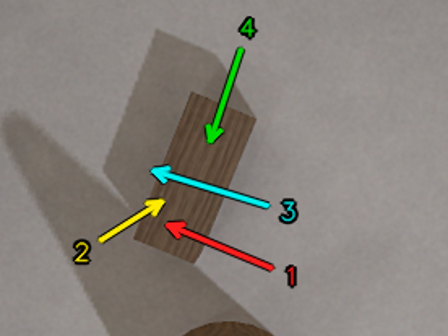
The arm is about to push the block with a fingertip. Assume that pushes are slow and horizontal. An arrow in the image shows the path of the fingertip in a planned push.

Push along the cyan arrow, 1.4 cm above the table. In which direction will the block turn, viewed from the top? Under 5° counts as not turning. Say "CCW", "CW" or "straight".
CW
